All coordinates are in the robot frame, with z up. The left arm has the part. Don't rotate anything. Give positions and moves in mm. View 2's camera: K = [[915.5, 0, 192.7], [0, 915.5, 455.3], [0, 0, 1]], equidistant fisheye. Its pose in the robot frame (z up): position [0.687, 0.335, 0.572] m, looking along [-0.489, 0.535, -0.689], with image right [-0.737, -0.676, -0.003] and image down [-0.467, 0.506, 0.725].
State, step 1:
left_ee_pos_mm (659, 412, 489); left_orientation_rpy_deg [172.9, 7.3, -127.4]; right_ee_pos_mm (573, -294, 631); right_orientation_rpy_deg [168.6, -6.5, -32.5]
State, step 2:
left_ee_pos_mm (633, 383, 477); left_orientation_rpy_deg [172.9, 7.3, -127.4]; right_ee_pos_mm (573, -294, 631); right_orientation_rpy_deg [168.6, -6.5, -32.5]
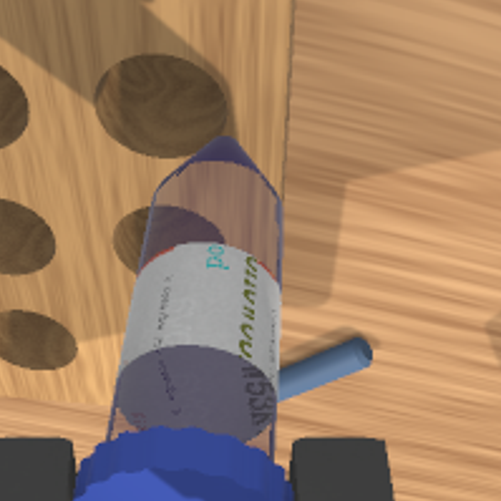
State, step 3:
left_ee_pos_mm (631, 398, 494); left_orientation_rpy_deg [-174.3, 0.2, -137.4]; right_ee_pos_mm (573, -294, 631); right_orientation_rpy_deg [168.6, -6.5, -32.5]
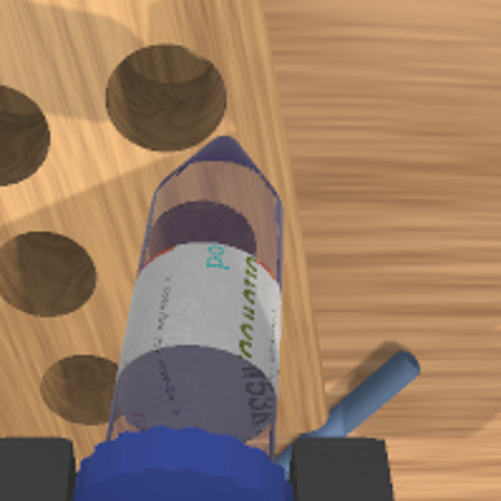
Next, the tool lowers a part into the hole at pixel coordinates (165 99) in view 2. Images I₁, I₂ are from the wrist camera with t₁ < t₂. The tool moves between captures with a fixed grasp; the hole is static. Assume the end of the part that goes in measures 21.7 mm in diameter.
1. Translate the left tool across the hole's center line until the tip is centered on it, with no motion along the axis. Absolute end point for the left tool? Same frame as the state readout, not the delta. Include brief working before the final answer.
Now at (631, 398, 494)
Move by (9, 6, 0)
x: 631 + 9 = 640
y: 398 + 6 = 404
z: 494 + 0 = 494
=> (640, 404, 494)
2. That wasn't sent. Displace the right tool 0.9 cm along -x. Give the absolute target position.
(564, -294, 631)
